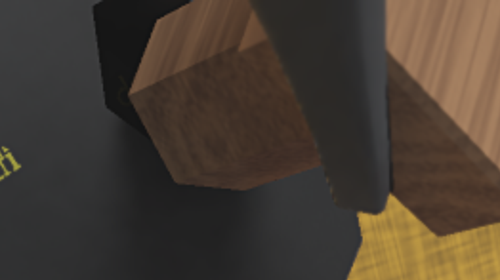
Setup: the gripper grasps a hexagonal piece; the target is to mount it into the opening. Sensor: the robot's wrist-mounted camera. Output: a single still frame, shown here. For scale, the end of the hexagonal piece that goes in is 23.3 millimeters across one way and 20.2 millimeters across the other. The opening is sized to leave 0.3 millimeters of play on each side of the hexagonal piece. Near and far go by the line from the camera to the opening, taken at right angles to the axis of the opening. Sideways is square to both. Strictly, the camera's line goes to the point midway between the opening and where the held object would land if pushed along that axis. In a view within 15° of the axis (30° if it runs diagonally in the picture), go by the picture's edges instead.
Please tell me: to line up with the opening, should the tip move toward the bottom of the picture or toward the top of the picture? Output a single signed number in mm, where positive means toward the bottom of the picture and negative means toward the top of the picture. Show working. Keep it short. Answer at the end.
Tip at (202, 108), opening at (167, 67)
Gap along the axis ≈ 2.2 mm
Pushed straight in, it lands at (192, 112)
Its miss has a component of 51.3 px toward the bottom of the picture
Scale that way ≈ 8.29 px/mm
Offset = 51.3 / 8.29 = 6.2 mm
So: -6.2
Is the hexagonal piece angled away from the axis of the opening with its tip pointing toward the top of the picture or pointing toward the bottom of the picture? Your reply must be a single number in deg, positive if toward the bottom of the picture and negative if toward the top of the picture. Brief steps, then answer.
Tip at (202, 108)
30 mm back along its center line: (371, 36)
If it were straight, that would be at (368, 40)
The difference has a component of 2.6 px toward the top of the picture
At about 9.61 px/mm, that's 2.6 / 9.61 = 0.3 mm
Its back end leans asin(0.3 / 30) = 1° that way, so its tip points toward the bottom of the picture
So: 1
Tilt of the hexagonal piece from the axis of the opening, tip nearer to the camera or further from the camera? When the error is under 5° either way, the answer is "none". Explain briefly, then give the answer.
Tip at (202, 108)
30 mm back along its center line: (371, 36)
If it were straight, that would be at (368, 40)
The difference has a component of 4.0 px further from the camera
At about 5.79 px/mm, that's 4.0 / 5.79 = 0.7 mm
Its back end leans asin(0.7 / 30) = 1° that way, so its tip points nearer to the camera
So: none
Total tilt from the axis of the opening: 1°
